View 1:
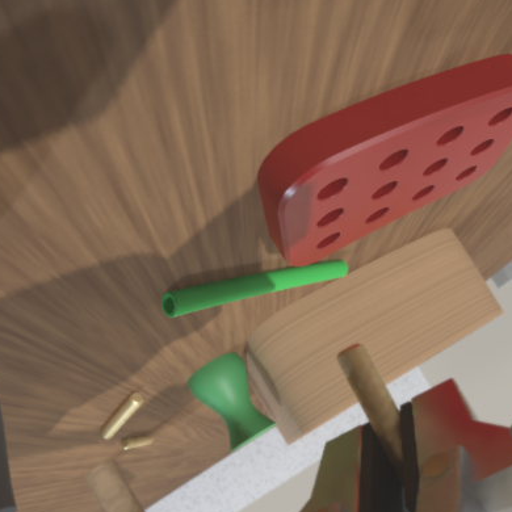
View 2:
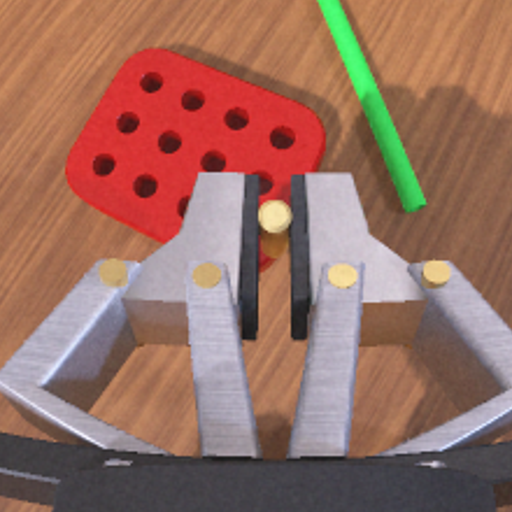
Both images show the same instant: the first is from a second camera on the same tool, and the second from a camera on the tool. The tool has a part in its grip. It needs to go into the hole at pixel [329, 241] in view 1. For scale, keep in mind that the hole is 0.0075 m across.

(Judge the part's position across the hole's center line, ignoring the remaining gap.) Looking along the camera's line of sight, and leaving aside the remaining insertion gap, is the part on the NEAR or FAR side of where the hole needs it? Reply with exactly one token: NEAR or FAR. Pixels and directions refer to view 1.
NEAR
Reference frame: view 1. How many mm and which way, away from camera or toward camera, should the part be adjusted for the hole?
37.6 mm away from the camera.
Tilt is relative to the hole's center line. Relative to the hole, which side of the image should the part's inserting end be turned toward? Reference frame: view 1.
Left
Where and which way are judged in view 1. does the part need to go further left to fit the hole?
no
